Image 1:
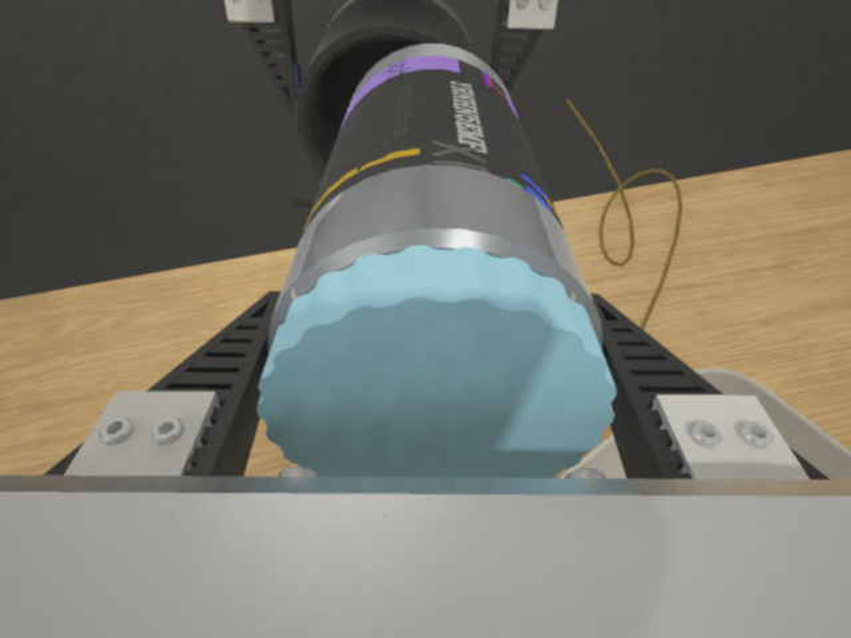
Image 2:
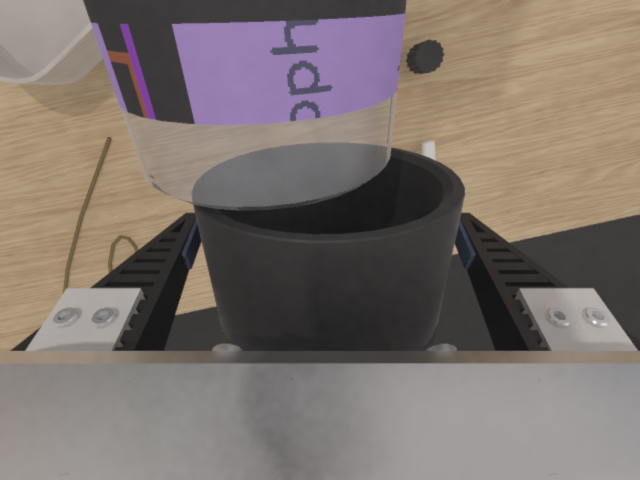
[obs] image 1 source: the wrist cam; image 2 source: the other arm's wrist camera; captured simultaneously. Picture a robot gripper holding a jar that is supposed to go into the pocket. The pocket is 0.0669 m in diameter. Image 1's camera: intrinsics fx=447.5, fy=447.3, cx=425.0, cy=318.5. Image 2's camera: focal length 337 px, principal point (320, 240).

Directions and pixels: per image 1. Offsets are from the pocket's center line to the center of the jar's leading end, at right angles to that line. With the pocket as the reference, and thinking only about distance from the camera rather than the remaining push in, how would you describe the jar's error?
Closer to the camera than the target

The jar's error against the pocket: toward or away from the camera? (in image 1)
Toward

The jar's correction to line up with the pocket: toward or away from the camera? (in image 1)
Away

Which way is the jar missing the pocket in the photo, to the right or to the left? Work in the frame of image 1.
It's missing it to the right.

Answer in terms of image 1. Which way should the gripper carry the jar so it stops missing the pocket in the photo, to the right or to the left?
It should carry it to the left.

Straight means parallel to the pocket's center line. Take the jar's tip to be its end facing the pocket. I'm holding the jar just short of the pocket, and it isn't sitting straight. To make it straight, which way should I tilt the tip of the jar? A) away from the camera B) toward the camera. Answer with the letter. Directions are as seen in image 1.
B

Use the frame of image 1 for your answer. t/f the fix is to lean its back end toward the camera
false
